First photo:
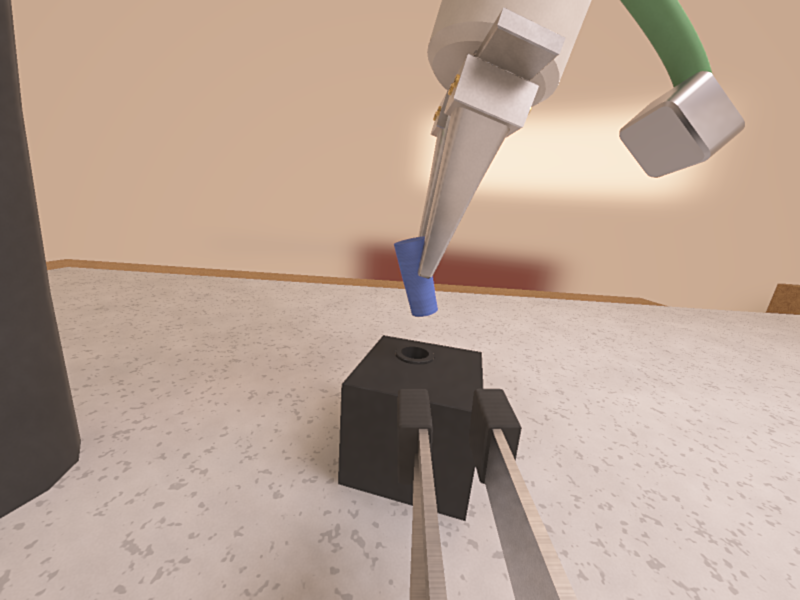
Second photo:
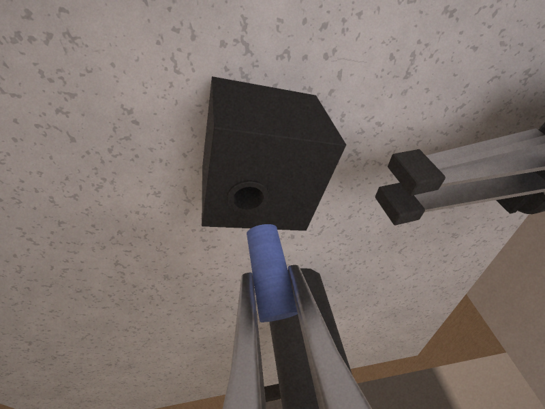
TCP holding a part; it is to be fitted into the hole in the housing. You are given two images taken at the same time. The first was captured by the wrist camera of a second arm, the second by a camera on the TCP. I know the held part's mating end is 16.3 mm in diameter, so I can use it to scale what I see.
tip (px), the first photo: (424, 311)
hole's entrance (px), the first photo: (414, 352)
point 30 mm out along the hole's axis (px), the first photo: (419, 304)
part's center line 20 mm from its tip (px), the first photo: (417, 278)
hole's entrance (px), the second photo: (248, 198)
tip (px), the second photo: (261, 231)
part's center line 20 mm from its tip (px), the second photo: (269, 270)
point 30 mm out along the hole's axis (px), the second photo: (254, 239)
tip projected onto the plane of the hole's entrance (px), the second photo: (255, 194)
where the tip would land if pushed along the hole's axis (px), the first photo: (419, 355)
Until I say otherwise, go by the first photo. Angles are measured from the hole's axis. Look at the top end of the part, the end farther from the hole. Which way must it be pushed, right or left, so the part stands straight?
Right
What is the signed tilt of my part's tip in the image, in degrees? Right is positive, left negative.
17°
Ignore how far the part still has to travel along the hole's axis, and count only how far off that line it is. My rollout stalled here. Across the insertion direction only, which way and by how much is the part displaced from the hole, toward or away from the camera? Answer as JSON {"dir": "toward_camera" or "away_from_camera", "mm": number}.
{"dir": "toward_camera", "mm": 3.6}
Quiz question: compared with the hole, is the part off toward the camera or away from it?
Toward it
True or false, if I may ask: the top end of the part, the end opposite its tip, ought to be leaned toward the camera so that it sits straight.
False
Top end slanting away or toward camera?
toward
